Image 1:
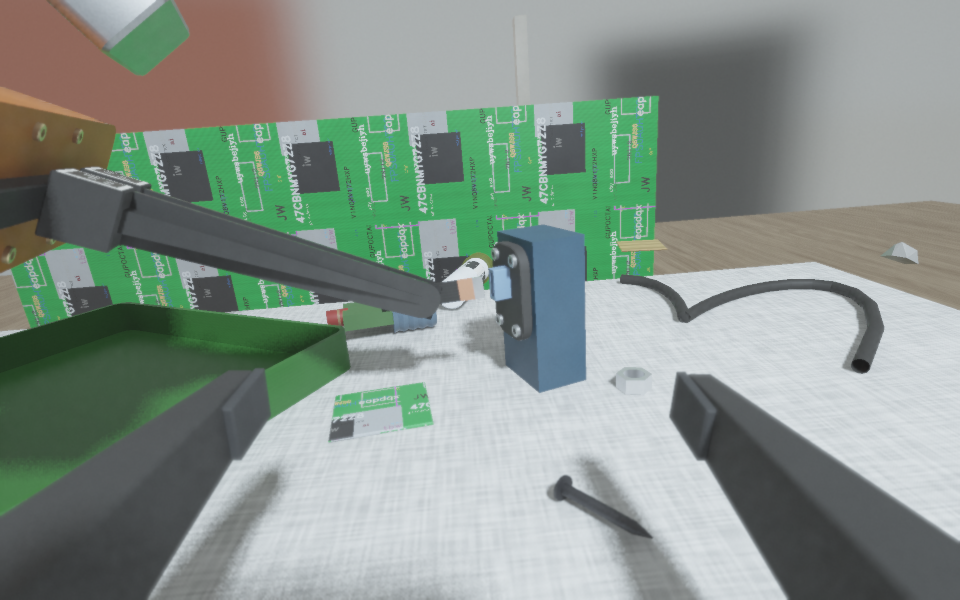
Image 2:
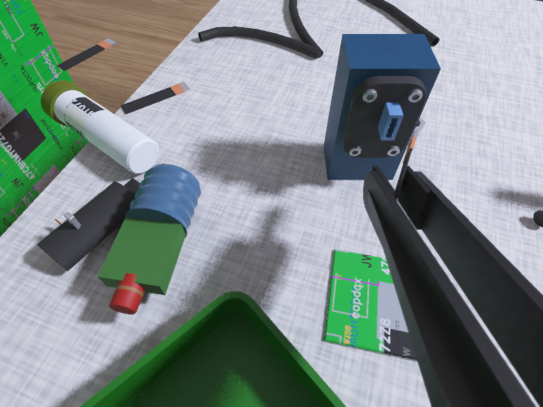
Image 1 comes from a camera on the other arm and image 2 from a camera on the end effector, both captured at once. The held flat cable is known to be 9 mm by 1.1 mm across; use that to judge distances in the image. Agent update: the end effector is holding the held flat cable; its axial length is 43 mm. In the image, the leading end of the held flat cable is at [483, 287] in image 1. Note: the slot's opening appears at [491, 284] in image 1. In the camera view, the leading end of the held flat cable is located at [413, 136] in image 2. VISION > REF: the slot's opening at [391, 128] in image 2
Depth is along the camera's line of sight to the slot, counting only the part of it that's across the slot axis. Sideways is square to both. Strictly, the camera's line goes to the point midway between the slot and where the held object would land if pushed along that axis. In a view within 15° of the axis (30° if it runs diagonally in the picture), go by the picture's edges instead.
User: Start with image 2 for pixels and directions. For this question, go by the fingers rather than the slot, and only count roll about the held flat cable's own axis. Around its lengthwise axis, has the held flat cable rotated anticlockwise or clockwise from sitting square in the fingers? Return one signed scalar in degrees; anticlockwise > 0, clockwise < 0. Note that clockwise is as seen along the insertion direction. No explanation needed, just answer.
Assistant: 1

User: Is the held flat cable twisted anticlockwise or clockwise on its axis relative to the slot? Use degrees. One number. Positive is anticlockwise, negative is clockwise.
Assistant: 0

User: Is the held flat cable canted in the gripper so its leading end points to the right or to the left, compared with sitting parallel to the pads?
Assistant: right

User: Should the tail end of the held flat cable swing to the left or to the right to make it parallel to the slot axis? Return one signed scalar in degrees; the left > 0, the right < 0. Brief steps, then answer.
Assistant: Leading end at [413, 136]
20 mm back along its center line: [401, 176]
If it were straight, that would be at [427, 177]
The difference has a component of 24.3 px to the left
At about 3.07 px/mm, that's 24.3 / 3.07 = 7.9 mm
Its tail end leans asin(7.9 / 20) = 23° that way, so its leading end points to the right
=> -23
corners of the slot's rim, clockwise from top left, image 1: [489, 272], [492, 273], [493, 296], [491, 295]
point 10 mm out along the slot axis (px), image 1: [469, 288]
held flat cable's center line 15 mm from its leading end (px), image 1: [446, 292]
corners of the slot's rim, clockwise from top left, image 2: [392, 118], [398, 118], [391, 137], [385, 137]
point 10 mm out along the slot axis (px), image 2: [397, 146]
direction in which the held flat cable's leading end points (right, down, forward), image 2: [0.40, -0.78, 0.48]
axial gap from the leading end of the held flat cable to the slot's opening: 6.5 mm
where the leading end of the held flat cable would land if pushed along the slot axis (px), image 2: [409, 125]
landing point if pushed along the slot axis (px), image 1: [497, 284]
